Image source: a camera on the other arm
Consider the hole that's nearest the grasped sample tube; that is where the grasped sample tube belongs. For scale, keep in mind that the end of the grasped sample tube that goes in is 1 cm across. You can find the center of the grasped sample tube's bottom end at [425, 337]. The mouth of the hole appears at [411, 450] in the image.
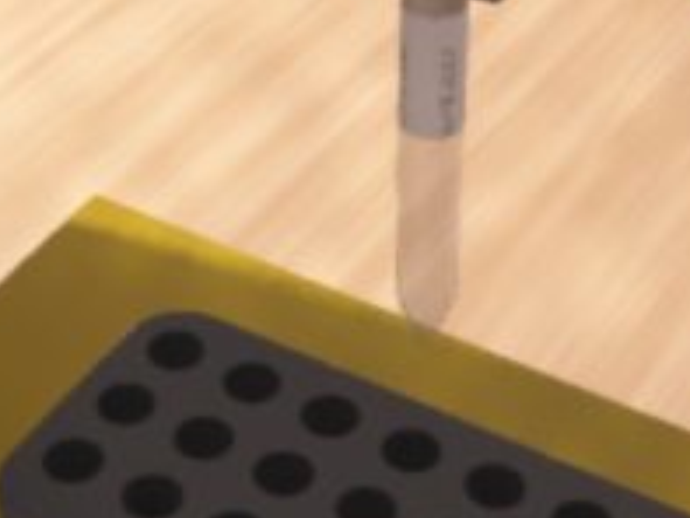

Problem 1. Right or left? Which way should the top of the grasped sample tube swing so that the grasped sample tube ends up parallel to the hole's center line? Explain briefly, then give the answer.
Tip at [425, 337]
50 mm back along its center line: [433, 67]
If it were straight, that would be at [446, 87]
The difference has a component of 15.4 px left
At about 6.81 px/mm, that's 15.4 / 6.81 = 2.3 mm
Its top leans asin(2.3 / 50) = 3° that way, so its tip points right
So: Right
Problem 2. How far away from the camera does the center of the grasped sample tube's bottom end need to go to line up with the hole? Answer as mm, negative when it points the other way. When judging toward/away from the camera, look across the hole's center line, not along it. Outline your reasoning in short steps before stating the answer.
Tip at [425, 337], hole at [411, 450]
Gap along the axis ≈ 24.9 mm
Pushed straight in, it lands at [415, 444]
Its miss has a component of 6.5 px farther from the camera
Scale that way ≈ 4.22 px/mm
Offset = 6.5 / 4.22 = 1.5 mm
So: -1.5
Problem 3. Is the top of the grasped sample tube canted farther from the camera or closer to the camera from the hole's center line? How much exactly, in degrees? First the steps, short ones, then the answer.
Tip at [425, 337]
50 mm back along its center line: [433, 67]
If it were straight, that would be at [446, 87]
The difference has a component of 21.0 px farther from the camera
At about 3.95 px/mm, that's 21.0 / 3.95 = 5.3 mm
Its top leans asin(5.3 / 50) = 6° that way, so its tip points closer to the camera
So: Farther, 6°
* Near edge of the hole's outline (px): [409, 472]
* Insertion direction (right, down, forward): [-0.02, 0.75, 0.66]
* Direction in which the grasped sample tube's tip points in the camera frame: [0.01, 0.82, 0.57]
